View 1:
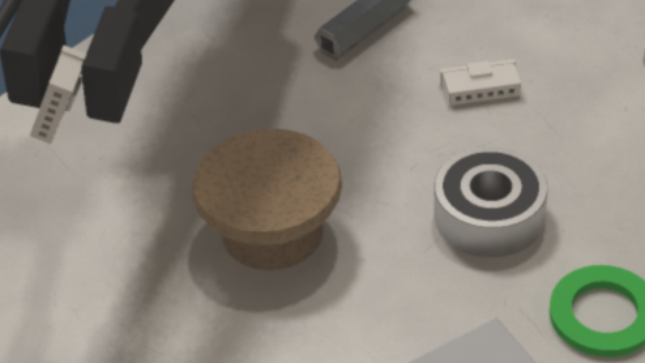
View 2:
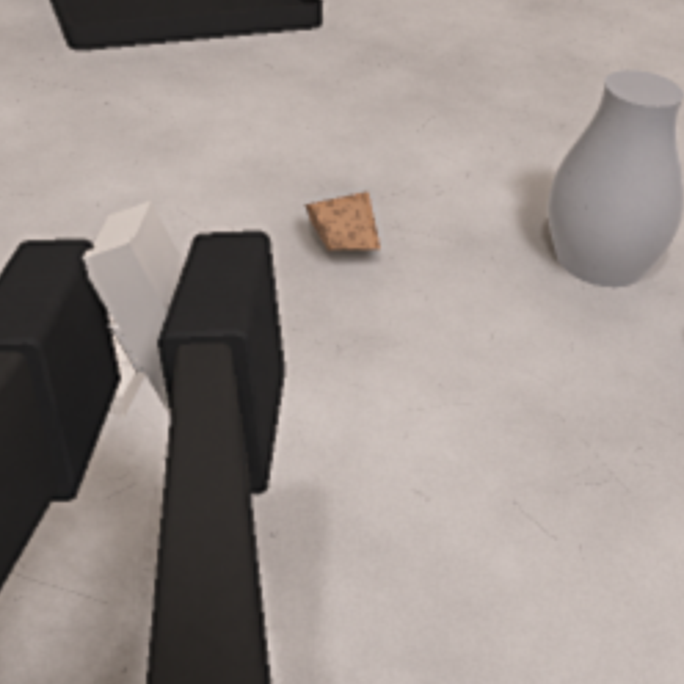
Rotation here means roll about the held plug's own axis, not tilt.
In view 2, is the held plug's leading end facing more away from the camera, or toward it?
Away
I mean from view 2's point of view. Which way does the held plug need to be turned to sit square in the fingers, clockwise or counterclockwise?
Clockwise
